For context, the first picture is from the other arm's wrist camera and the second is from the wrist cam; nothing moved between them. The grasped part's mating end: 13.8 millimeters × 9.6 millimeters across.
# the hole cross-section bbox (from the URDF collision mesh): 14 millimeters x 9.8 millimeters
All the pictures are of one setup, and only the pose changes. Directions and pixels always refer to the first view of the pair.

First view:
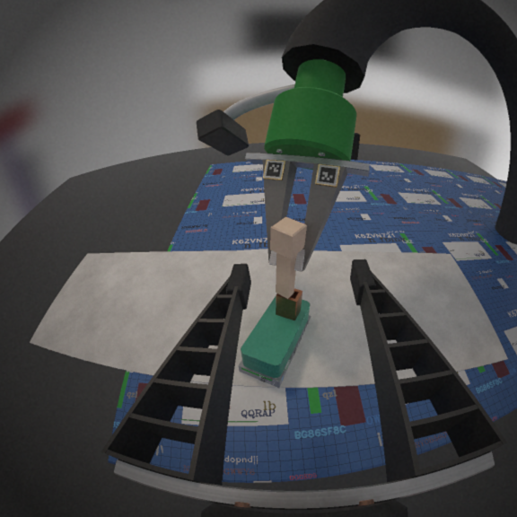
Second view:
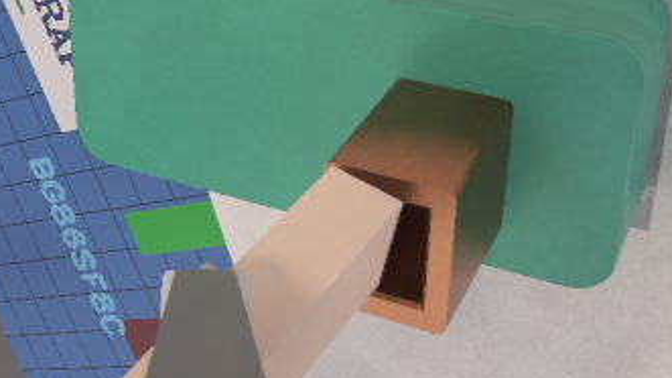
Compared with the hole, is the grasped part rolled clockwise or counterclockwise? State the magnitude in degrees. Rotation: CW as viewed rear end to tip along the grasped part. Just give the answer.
12.0° clockwise

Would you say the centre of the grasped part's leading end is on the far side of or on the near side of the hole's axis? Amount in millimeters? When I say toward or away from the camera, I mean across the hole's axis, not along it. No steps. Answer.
1.8 mm to the near side

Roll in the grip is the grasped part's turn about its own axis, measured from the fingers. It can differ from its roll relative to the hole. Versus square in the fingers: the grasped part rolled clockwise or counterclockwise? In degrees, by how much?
12.4° clockwise
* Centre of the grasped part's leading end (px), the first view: [284, 292]
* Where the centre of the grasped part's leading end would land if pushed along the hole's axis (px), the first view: [284, 294]
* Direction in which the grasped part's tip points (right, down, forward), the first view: [-0.05, 0.74, 0.67]
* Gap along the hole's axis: 2.0 mm

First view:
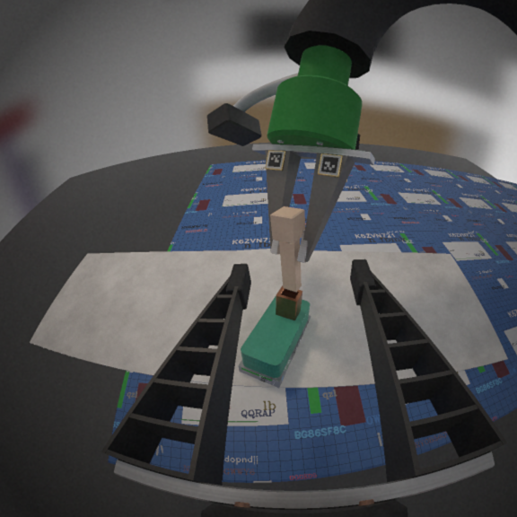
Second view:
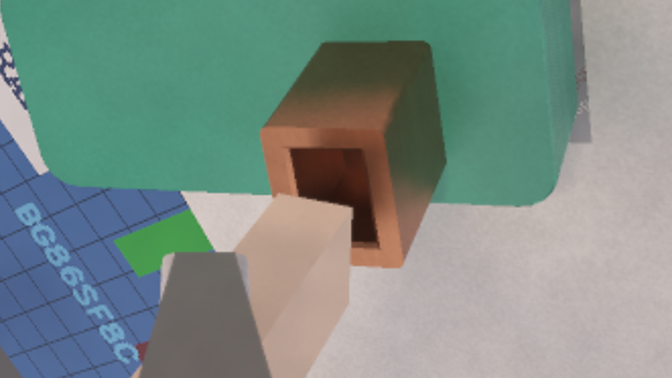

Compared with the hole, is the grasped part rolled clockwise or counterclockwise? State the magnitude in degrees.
8.8° clockwise

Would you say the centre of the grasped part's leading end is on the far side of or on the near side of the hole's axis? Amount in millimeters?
0.9 mm to the near side

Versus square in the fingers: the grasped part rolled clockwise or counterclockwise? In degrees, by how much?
1.6° counterclockwise
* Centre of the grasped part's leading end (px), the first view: [292, 287]
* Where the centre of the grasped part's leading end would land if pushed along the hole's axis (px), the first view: [291, 293]
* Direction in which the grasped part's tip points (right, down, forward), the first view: [0.06, 0.83, 0.55]
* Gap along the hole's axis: 8.2 mm

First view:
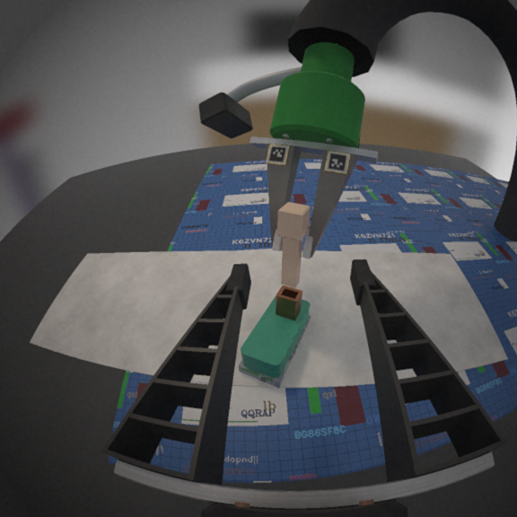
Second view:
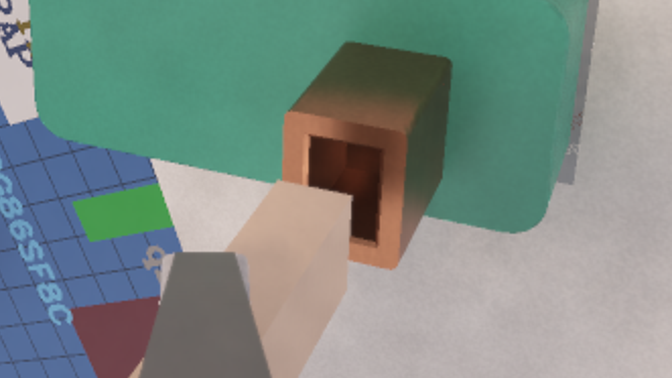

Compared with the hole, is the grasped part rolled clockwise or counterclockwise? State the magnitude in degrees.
0.0°

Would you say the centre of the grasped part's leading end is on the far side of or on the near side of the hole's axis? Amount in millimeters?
0.0 mm

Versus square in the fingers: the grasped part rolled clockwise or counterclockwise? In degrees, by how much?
0.0°
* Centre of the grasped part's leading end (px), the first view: [290, 283]
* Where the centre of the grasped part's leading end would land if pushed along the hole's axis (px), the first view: [289, 293]
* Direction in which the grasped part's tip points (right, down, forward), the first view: [-0.04, 0.81, 0.58]
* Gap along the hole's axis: 11.9 mm

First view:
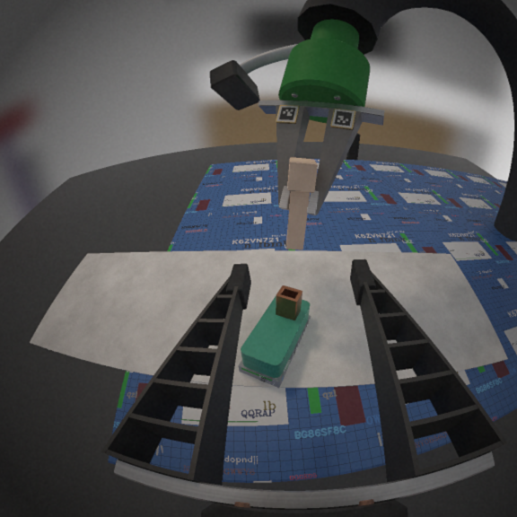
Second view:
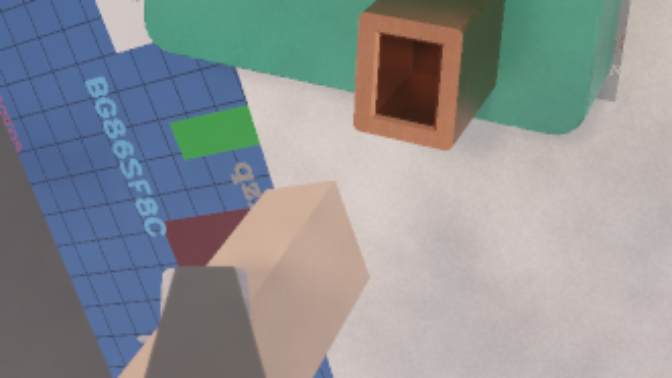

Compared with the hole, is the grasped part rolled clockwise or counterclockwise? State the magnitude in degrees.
21.6° counterclockwise

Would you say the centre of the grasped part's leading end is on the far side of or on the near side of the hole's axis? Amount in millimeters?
4.6 mm to the far side

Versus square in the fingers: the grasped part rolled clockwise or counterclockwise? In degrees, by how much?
21.7° counterclockwise
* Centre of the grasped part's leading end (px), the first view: [294, 246]
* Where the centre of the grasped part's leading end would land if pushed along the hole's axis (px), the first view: [291, 290]
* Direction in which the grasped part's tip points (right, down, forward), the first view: [-0.08, 0.84, 0.54]
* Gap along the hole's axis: 47.3 mm
